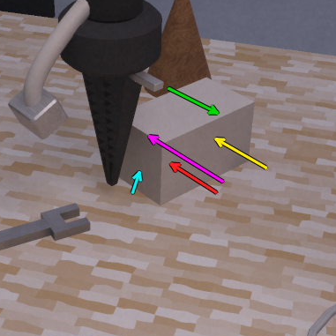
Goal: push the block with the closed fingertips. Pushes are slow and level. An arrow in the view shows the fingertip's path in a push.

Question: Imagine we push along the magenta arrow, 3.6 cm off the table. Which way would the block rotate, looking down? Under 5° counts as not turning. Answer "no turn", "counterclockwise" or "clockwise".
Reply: clockwise
